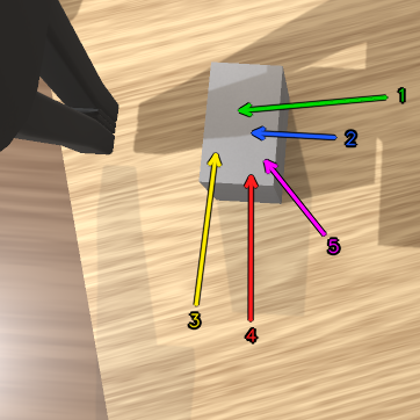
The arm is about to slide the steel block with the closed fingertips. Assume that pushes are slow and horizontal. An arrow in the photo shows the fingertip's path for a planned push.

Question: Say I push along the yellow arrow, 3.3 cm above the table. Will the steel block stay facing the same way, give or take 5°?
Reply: No.
